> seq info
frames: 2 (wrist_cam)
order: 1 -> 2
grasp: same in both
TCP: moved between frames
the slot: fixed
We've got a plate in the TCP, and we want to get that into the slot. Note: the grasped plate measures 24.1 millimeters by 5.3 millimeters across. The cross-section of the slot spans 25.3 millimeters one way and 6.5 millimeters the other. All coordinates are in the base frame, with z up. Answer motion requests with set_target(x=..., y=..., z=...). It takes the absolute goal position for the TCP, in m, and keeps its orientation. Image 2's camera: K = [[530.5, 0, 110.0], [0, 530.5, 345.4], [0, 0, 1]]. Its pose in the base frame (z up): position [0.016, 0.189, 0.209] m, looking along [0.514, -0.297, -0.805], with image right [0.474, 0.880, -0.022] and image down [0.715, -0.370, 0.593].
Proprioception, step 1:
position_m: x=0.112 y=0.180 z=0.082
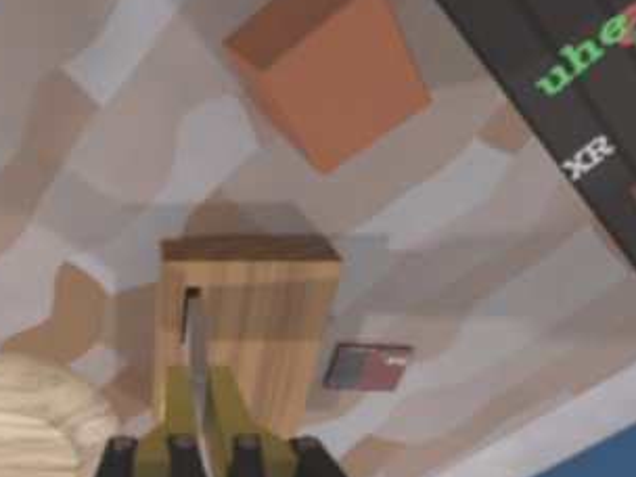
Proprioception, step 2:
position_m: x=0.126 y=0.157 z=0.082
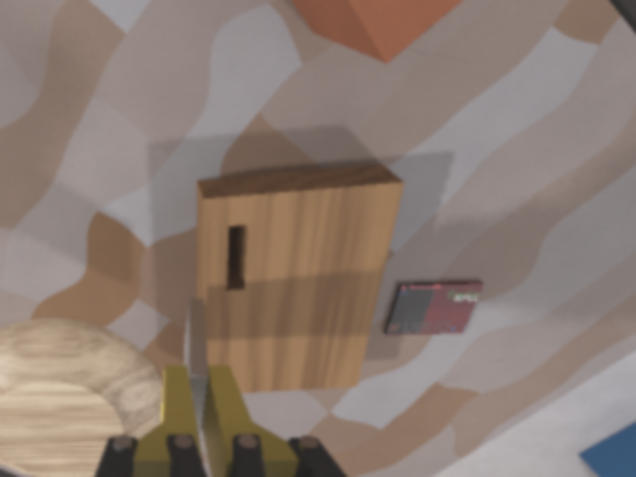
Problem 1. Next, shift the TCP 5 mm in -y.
set_target(x=0.126, y=0.152, z=0.082)
